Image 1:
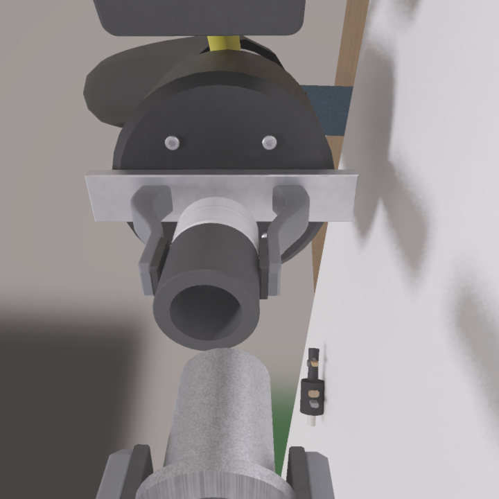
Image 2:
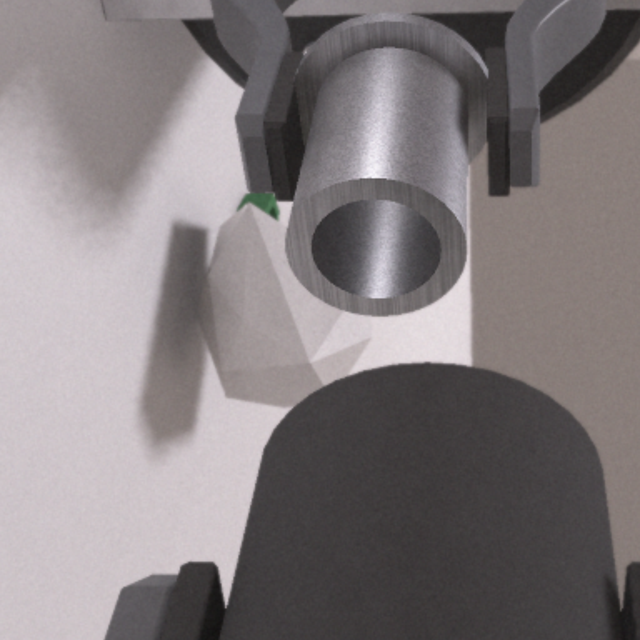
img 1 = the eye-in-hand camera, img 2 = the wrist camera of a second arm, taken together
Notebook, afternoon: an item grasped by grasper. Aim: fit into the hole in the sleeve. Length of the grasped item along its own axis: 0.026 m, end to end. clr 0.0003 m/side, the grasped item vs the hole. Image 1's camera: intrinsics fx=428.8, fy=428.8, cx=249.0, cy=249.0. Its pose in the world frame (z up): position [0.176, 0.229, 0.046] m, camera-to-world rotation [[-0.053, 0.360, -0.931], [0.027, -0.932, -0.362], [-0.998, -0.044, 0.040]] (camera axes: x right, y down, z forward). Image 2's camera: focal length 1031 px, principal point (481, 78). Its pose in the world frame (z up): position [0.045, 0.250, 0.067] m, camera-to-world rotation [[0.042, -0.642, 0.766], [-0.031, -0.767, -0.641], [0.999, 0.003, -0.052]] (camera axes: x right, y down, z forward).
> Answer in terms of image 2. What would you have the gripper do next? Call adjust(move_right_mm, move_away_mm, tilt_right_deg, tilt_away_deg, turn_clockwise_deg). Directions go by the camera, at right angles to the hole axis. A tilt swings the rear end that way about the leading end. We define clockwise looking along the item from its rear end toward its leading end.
adjust(6.5, 3.0, 1, 3, 0)
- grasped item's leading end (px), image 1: (225, 382)
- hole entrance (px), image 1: (206, 314)
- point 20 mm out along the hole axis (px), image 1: (196, 379)
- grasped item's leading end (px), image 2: (376, 250)
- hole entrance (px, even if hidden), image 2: (431, 486)
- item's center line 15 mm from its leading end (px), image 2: (387, 156)
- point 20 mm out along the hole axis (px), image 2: (440, 308)
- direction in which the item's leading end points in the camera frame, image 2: [0.01, 0.53, -0.85]
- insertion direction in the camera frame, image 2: [0.00, 0.48, -0.88]
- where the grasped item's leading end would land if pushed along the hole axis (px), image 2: (347, 451)
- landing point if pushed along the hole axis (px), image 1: (231, 302)
